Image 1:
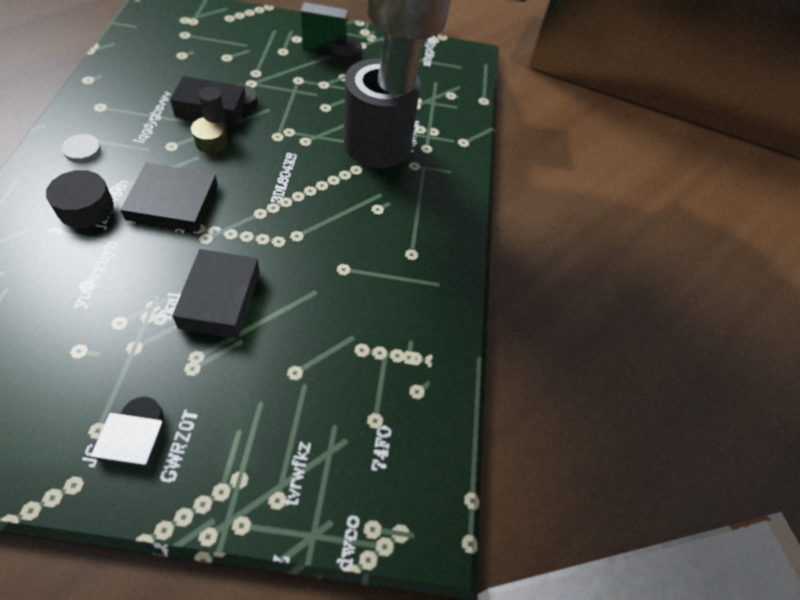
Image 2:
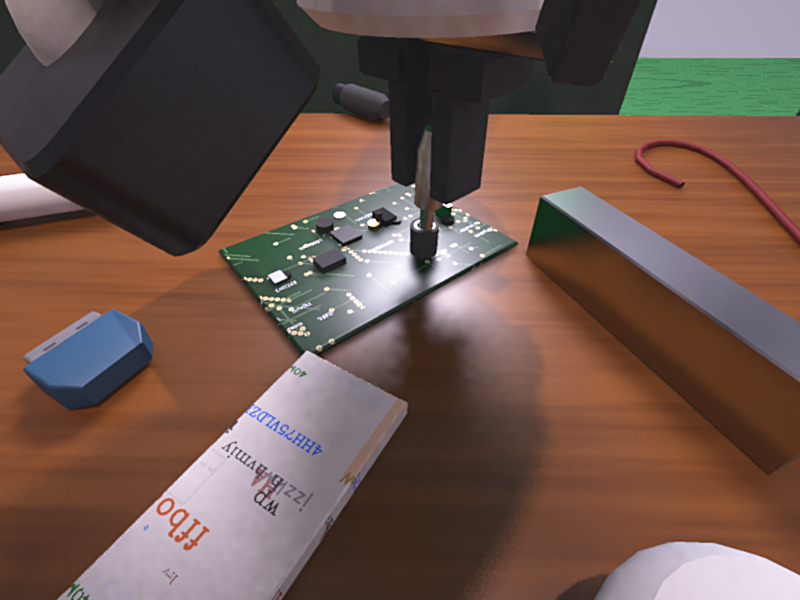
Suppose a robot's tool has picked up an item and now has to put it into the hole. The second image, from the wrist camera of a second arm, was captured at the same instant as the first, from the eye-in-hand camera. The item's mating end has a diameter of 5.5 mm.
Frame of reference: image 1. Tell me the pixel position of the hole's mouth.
(383, 81)

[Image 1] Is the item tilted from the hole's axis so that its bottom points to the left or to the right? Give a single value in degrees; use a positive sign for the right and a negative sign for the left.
-2

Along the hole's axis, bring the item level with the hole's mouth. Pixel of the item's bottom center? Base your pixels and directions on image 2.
(425, 228)

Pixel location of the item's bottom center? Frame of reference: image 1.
(395, 87)

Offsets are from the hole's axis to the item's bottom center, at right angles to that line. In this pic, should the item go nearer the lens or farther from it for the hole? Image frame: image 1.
Farther

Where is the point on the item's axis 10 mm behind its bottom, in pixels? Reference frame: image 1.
(405, 22)

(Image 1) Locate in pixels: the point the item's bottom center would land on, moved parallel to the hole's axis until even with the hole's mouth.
(395, 88)

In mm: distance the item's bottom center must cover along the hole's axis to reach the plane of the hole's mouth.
0.2 mm

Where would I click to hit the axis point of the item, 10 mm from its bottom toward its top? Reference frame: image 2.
(428, 205)

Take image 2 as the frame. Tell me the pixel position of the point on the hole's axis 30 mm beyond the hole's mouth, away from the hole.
(428, 149)

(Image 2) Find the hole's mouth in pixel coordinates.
(424, 225)

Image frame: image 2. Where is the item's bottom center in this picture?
(426, 228)

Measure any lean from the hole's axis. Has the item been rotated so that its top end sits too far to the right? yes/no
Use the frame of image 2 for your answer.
yes

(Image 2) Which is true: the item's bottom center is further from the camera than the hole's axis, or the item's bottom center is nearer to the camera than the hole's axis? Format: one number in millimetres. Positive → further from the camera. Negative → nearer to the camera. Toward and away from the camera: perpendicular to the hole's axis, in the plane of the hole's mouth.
-2.3
